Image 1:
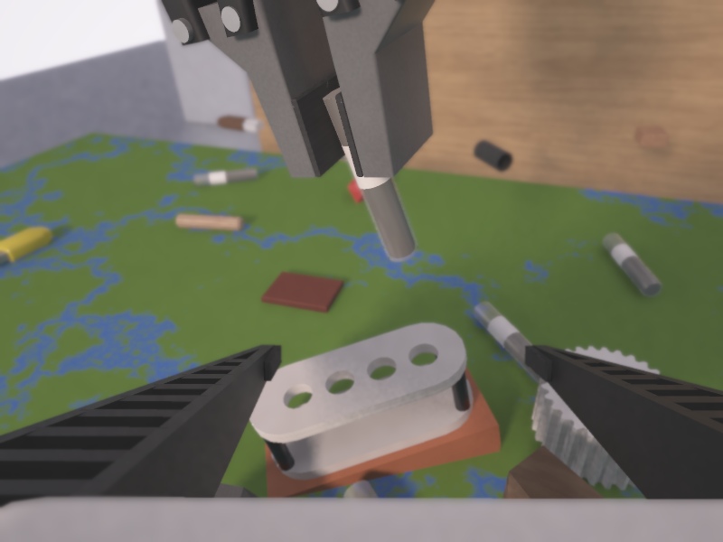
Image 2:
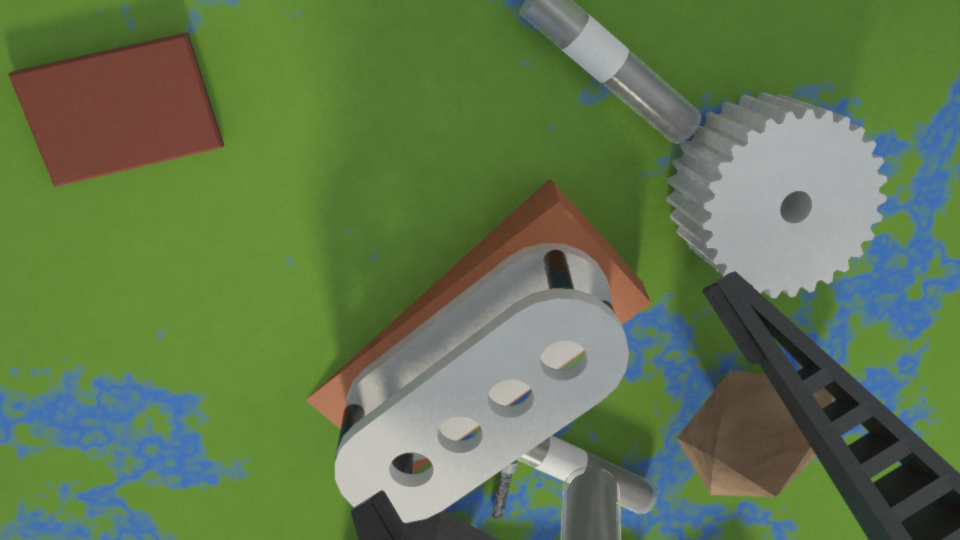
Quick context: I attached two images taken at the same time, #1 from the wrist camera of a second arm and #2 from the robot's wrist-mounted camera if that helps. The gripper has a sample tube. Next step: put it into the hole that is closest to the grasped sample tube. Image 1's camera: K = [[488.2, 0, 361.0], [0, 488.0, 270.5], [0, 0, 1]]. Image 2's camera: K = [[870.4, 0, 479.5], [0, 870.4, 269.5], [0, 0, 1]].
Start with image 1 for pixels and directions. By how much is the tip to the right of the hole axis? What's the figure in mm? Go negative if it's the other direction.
+1.0
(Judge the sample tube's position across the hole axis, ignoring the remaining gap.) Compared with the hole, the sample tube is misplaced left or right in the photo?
Right
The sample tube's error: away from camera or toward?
Away from the camera.
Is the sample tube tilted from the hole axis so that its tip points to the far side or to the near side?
Near side
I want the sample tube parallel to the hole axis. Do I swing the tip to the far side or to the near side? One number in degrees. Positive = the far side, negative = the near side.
+4
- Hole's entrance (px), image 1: [423, 354]
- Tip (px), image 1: [403, 253]
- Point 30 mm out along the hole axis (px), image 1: [406, 281]
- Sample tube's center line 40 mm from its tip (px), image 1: [349, 113]
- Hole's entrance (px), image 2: [563, 360]
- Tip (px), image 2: [591, 485]
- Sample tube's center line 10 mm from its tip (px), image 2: [590, 531]
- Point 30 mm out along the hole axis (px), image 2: [583, 460]
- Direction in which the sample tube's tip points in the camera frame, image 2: [0.12, -0.47, 0.88]
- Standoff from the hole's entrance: 38.3 mm
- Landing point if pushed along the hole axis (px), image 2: [564, 353]
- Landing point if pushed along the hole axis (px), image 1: [425, 350]
